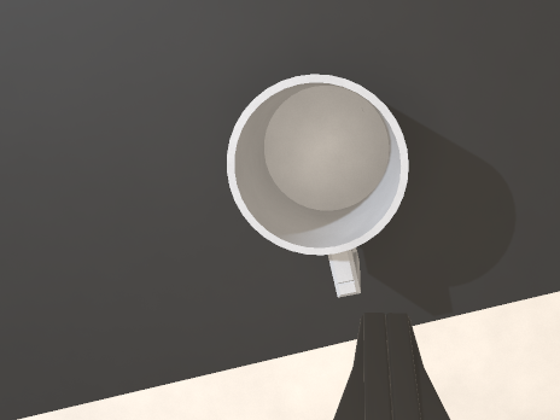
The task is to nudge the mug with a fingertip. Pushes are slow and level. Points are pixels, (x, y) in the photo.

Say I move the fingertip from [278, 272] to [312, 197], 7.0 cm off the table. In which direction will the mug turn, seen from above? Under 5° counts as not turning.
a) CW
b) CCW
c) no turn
c
